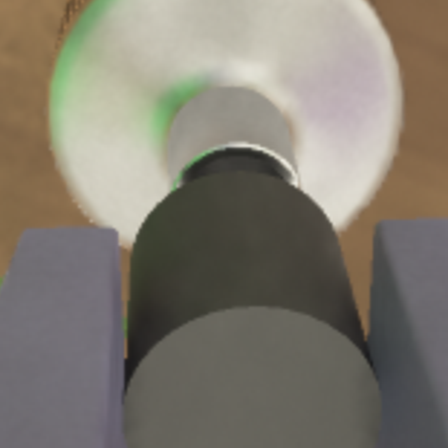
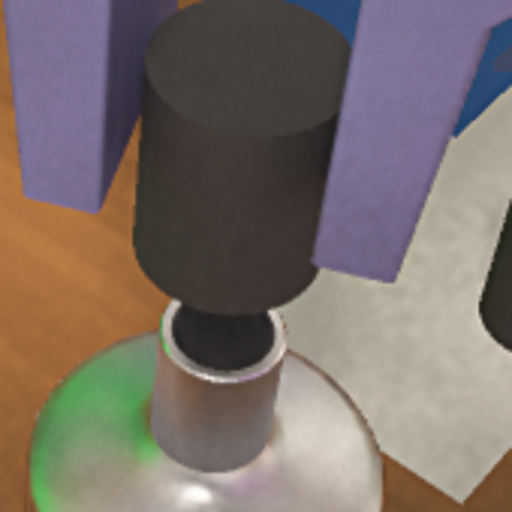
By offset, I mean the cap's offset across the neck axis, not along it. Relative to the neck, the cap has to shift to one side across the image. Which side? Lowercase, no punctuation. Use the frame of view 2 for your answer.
right
